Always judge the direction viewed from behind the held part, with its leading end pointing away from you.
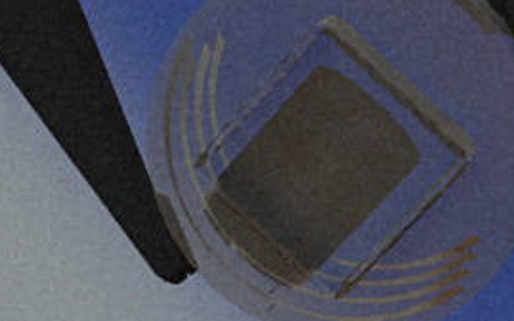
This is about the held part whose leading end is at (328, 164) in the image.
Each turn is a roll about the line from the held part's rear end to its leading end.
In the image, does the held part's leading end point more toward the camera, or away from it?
toward

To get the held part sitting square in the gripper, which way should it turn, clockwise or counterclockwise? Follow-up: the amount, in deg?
11 deg counterclockwise
